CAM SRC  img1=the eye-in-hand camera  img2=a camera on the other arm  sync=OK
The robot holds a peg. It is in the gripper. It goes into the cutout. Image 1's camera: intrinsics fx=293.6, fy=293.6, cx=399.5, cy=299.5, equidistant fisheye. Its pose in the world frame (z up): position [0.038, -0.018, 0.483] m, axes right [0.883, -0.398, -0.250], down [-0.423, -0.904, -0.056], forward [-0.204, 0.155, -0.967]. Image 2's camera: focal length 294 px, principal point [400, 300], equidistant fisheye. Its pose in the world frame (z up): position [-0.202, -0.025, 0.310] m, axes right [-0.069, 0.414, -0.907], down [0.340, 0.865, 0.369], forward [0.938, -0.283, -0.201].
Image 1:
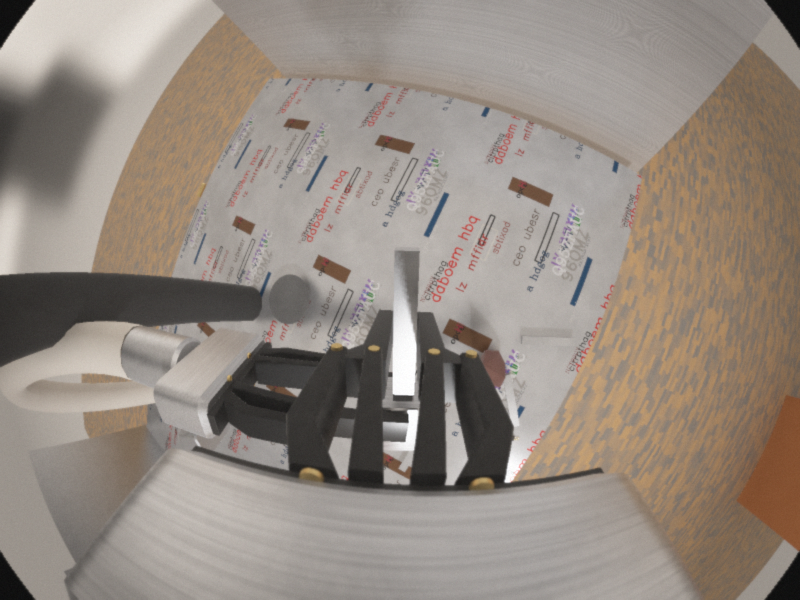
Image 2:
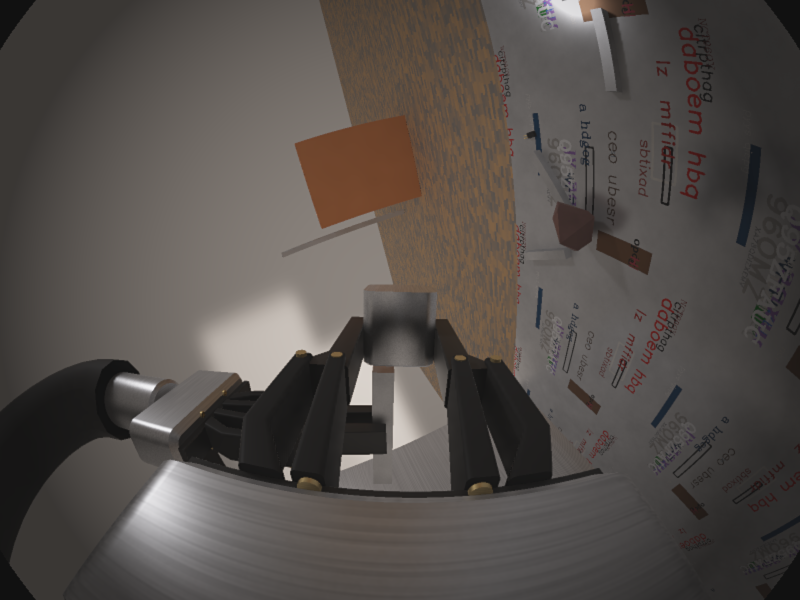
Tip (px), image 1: [403, 388]
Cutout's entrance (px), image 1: [403, 394]
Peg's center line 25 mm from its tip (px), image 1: [404, 355]
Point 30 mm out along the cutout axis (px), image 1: [404, 357]
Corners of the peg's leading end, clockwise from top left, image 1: [393, 382], [413, 383], [413, 394], [392, 394]
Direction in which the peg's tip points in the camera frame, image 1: [-0.02, 0.95, 0.32]
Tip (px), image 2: [383, 368]
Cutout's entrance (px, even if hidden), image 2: [391, 354]
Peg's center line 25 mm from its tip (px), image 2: [383, 404]
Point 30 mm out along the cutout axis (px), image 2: [390, 399]
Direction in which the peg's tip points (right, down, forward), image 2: [0.03, -0.99, -0.15]
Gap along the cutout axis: 9 mm
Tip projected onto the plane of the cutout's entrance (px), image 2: [383, 354]
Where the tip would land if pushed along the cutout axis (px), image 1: [403, 399]
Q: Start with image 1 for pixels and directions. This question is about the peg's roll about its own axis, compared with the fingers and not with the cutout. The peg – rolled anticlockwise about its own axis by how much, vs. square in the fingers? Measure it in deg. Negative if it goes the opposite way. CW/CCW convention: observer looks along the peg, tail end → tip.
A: 0
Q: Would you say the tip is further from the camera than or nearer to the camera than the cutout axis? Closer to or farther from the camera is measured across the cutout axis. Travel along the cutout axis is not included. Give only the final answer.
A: Nearer
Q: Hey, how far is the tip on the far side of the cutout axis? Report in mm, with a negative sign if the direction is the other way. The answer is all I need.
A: -5
